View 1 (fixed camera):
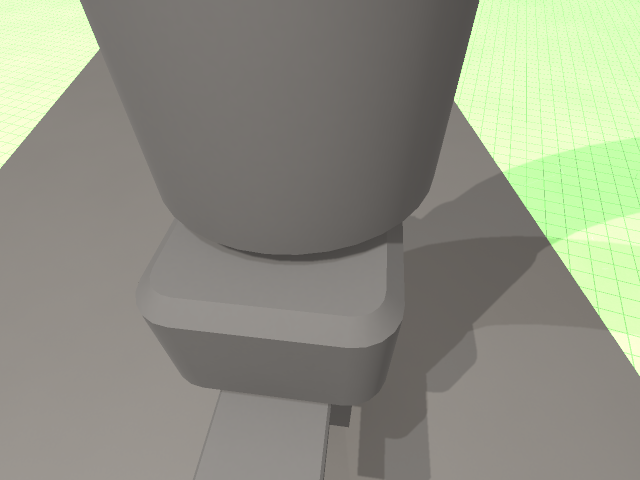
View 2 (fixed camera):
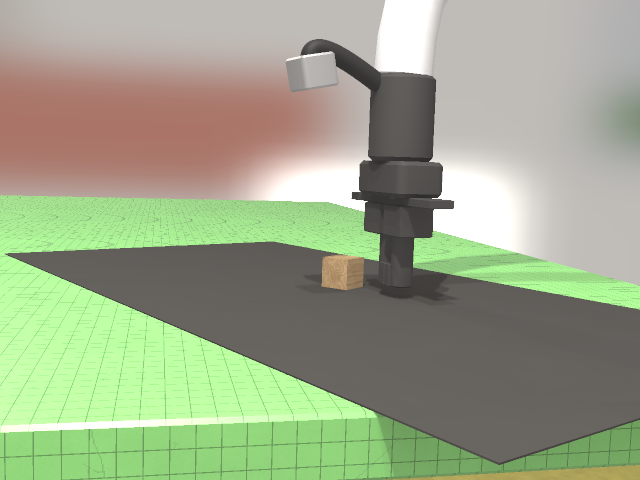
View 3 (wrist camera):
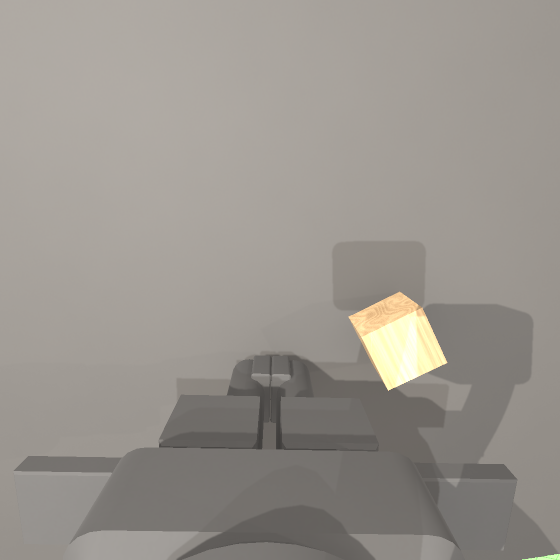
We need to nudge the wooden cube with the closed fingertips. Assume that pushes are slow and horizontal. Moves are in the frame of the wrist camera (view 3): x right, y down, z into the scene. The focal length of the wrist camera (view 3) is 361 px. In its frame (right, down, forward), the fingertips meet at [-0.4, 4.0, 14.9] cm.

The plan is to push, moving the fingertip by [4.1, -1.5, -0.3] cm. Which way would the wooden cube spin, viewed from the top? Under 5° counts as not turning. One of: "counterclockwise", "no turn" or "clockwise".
no turn

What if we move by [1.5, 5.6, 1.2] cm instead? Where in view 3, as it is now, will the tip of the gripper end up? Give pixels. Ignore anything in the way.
[305, 495]
